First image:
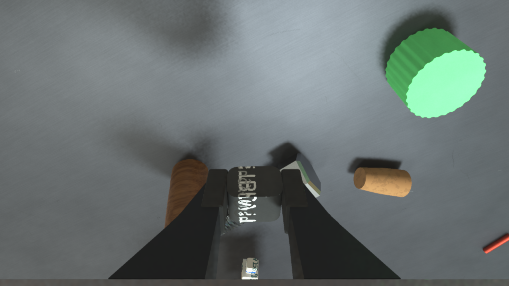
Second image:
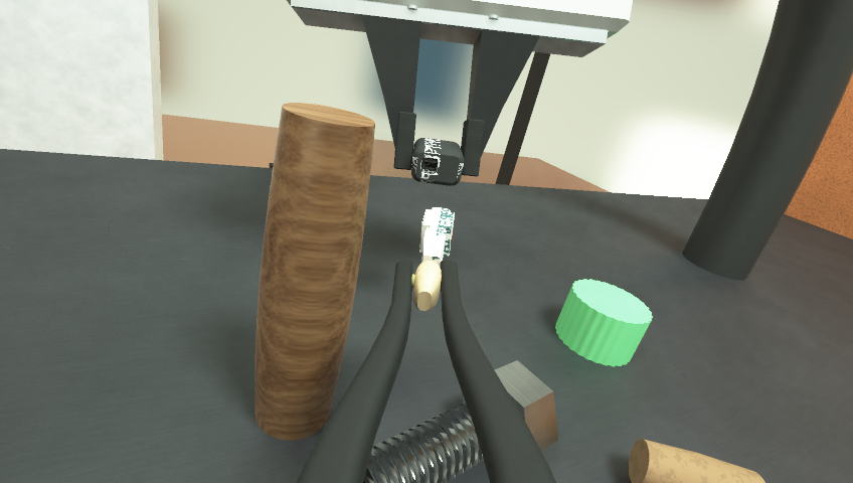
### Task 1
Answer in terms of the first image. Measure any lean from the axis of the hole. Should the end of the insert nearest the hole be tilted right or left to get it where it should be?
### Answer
left
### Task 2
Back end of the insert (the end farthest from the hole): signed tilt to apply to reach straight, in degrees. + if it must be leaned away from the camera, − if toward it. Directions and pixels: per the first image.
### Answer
-5°
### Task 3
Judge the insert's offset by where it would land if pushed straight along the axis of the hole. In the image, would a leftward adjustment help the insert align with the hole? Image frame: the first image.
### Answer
Yes
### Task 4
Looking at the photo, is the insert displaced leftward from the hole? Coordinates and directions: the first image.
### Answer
No
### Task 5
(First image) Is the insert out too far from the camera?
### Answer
Yes
